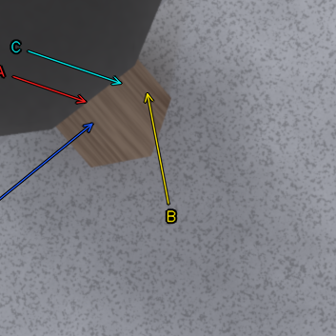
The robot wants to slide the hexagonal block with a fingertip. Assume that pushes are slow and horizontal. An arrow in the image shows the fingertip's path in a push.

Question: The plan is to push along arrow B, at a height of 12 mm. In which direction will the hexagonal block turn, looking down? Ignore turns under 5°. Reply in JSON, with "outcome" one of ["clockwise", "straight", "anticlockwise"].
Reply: {"outcome": "anticlockwise"}
